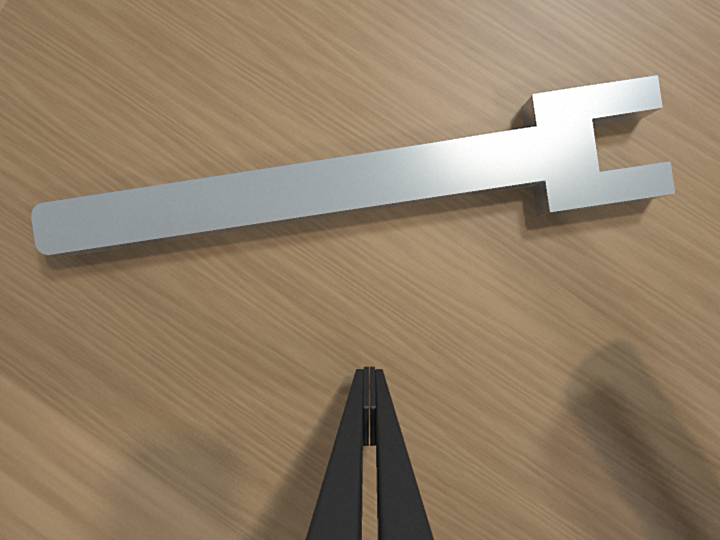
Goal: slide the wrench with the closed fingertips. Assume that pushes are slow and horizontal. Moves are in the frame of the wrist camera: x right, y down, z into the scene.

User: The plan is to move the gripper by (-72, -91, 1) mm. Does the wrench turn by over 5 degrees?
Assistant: Yes.

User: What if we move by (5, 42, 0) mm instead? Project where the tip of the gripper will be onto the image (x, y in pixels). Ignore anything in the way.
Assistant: (384, 508)
